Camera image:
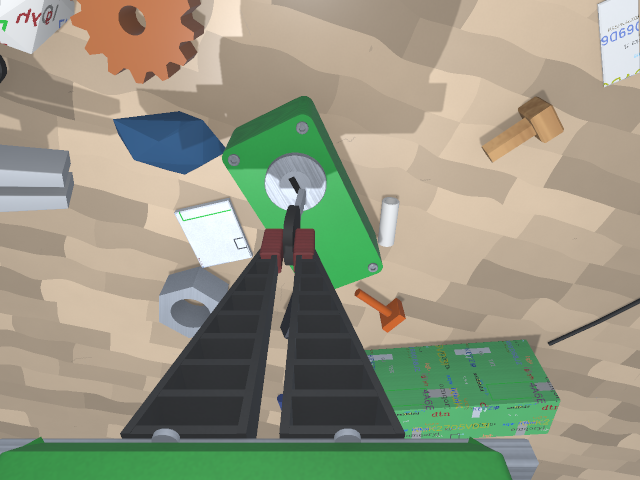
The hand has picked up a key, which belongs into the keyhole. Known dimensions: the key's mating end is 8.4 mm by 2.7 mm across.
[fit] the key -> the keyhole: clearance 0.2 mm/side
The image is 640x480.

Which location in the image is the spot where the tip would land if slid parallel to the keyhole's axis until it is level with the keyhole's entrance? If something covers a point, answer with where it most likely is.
[303, 191]
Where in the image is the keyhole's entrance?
[295, 185]
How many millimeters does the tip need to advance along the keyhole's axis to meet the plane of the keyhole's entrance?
1.8 mm
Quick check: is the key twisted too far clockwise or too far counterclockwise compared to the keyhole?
clockwise
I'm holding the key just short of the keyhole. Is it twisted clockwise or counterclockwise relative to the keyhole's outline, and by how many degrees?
Clockwise, 25 degrees.
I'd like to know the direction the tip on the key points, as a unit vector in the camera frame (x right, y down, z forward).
[0.10, -0.59, 0.80]
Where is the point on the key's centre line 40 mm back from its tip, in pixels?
[290, 244]
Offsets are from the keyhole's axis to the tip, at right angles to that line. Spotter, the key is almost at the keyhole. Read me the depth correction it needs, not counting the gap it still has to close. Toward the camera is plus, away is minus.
+3.1 mm
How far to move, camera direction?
3.1 mm toward the camera.
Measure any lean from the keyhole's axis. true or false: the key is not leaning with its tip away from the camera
true
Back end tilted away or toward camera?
away
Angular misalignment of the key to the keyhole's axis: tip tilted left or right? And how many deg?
right, 6°
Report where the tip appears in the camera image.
[303, 193]
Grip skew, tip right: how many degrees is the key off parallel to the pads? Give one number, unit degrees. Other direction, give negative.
5
